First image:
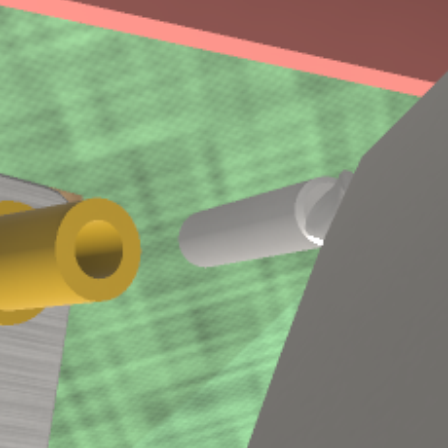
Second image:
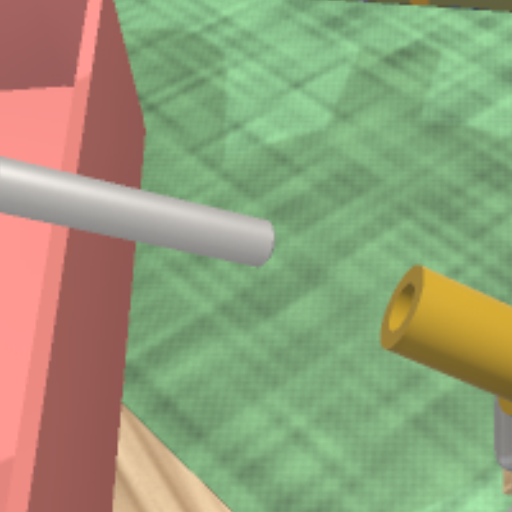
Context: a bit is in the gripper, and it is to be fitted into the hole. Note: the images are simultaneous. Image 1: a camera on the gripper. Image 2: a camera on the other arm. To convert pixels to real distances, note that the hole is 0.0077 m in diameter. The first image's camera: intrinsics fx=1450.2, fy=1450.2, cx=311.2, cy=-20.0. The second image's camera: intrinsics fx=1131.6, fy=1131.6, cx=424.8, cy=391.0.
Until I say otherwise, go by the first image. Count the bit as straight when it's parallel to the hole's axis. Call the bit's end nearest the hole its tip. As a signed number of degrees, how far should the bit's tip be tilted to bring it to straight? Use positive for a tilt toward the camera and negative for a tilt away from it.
+20°
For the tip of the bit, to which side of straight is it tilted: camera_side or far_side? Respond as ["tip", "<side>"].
["tip", "far_side"]
